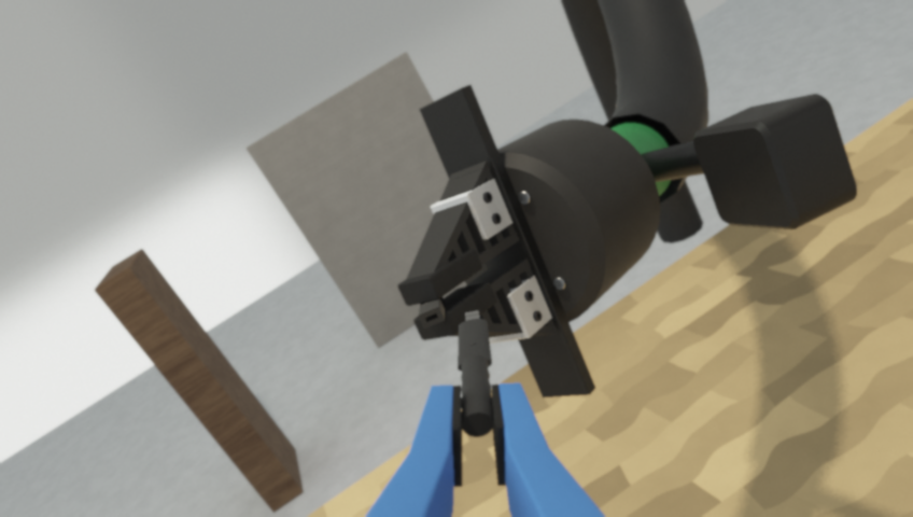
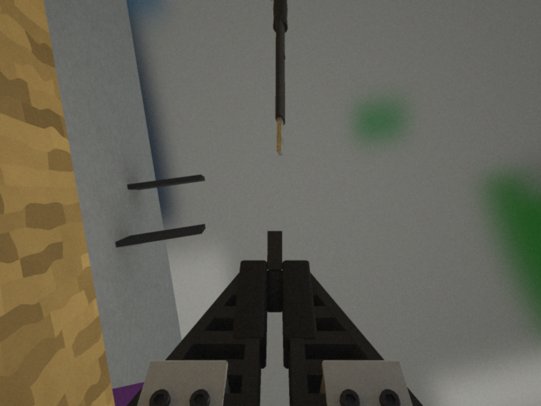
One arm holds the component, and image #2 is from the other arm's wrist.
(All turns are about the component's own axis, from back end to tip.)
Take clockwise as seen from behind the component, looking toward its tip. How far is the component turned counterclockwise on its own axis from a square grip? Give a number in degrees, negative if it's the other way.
8
